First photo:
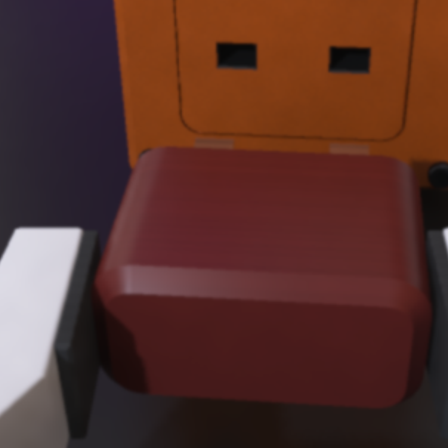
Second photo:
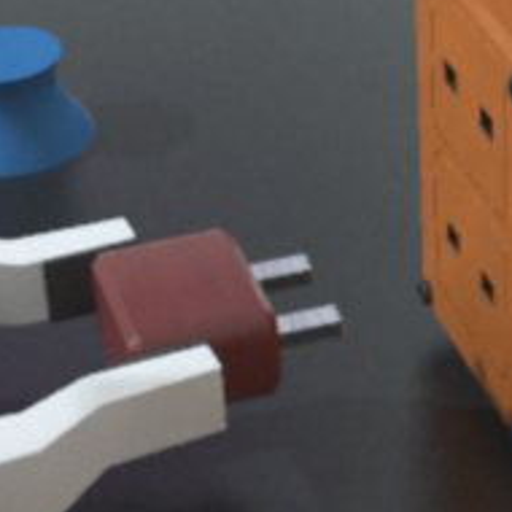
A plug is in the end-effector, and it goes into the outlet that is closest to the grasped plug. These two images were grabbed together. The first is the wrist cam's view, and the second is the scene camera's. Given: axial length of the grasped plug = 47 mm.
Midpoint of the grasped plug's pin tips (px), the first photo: (281, 150)
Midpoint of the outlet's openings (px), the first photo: (292, 58)
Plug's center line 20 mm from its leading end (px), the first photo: (273, 222)
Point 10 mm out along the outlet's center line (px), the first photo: (290, 82)
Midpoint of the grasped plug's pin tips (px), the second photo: (324, 293)
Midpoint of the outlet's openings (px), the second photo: (470, 263)
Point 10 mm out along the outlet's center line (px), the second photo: (427, 272)
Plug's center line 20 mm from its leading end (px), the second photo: (235, 312)
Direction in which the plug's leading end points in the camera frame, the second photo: [0.96, -0.21, 0.20]
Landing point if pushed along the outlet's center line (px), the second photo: (470, 263)
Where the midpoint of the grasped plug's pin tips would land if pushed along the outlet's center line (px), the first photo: (293, 58)
